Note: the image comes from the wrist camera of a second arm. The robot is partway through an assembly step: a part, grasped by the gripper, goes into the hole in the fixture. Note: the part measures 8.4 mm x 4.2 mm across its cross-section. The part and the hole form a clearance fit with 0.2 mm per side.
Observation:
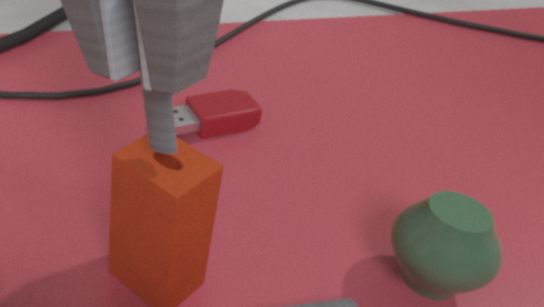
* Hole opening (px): (167, 159)
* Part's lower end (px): (162, 147)
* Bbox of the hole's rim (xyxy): [152, 150, 182, 169]
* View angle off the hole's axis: 51°
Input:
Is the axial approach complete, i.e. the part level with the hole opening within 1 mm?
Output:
No
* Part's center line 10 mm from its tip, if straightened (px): (166, 113)
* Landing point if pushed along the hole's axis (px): (161, 163)
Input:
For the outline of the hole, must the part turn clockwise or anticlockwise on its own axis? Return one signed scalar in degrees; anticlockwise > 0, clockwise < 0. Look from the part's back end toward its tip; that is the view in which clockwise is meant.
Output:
0
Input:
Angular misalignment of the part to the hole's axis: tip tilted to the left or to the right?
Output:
Right
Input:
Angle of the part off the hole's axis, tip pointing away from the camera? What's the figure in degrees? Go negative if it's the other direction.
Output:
-9
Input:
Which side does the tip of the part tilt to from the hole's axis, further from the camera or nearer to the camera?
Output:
Nearer
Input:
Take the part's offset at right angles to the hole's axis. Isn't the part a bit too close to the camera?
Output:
Yes
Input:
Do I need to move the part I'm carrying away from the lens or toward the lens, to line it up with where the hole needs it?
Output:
I need to move it away from the lens.
